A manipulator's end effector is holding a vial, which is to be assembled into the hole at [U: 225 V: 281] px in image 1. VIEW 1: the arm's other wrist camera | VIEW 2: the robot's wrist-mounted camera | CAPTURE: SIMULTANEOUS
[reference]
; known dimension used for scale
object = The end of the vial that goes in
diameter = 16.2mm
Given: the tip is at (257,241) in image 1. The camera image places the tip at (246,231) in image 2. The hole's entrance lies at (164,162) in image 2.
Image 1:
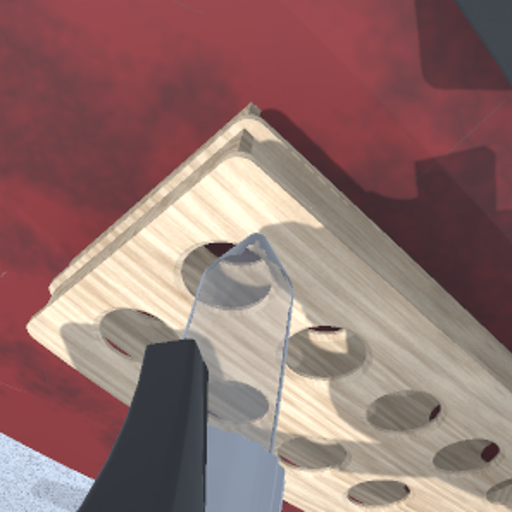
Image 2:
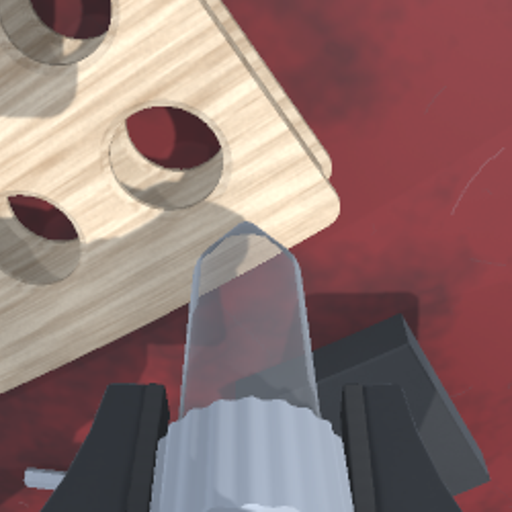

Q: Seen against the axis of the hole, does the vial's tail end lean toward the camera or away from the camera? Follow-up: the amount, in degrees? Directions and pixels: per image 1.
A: 1.3° toward
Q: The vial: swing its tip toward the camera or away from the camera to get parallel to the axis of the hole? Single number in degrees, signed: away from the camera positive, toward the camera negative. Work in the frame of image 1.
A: -1.3
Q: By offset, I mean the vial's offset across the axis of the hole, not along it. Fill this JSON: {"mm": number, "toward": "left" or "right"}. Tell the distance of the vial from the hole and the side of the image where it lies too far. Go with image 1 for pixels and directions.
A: {"mm": 4.5, "toward": "right"}
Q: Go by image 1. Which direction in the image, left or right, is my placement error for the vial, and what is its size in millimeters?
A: Right, 4.5 mm
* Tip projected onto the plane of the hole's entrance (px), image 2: (246,217)
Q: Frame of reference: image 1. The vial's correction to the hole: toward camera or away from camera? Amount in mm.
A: Away from camera, 16.6 mm.
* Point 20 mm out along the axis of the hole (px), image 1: (208,349)
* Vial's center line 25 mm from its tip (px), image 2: (247,322)
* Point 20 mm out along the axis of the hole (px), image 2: (148,220)
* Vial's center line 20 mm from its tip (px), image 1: (242,312)
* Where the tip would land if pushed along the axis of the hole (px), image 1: (260,225)
